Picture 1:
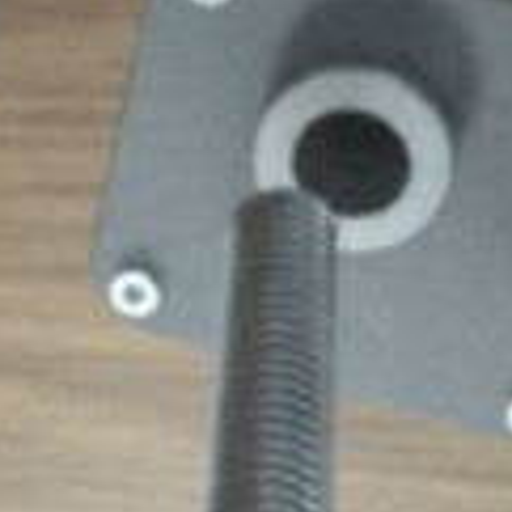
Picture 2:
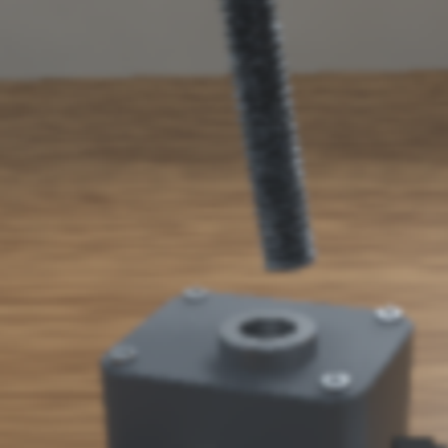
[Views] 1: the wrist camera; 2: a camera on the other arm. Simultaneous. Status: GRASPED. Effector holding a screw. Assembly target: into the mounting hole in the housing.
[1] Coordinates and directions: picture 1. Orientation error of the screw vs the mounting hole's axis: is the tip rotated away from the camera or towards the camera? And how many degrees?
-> away, 2°

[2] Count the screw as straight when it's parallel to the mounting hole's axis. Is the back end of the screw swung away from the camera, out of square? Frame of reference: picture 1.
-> No

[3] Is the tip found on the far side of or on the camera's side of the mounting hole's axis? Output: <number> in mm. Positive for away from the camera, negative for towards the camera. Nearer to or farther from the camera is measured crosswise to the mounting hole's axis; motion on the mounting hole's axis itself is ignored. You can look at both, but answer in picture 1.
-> 1.6

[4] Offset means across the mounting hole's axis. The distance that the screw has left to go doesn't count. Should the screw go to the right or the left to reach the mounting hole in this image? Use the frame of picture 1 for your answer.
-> The right

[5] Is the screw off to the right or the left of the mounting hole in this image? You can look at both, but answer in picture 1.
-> The left

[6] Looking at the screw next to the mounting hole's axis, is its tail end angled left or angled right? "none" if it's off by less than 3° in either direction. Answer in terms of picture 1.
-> right

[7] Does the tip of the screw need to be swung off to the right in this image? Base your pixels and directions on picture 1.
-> Yes.
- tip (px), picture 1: (282, 233)
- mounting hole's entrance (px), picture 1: (351, 164)
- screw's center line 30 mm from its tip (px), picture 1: (272, 434)
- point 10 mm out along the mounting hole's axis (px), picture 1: (332, 220)
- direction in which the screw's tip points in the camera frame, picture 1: [0.09, -0.70, 0.71]
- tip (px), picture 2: (290, 264)
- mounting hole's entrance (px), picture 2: (267, 328)
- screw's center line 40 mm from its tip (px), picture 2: (251, 27)
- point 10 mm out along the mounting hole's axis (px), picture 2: (266, 275)
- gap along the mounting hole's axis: 11.8 mm
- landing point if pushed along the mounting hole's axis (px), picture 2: (290, 327)
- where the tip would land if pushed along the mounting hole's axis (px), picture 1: (305, 166)
